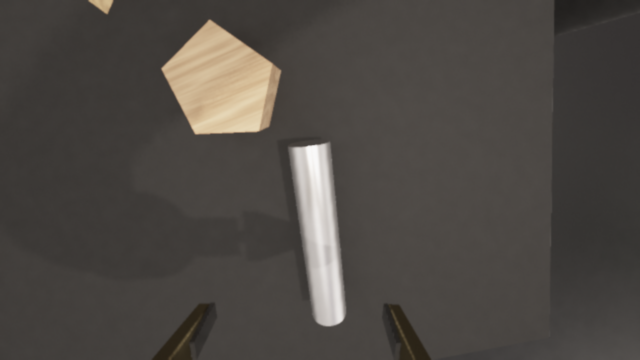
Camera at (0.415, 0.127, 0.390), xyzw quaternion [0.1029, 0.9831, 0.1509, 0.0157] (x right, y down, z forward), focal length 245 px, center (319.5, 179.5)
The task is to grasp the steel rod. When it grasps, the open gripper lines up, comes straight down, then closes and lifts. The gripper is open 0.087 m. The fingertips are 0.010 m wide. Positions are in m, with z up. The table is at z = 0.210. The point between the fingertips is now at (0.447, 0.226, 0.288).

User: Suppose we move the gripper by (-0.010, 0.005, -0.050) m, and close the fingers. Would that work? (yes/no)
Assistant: no

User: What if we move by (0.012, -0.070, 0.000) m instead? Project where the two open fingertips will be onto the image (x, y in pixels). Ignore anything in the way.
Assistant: (137, 190) and (334, 191)
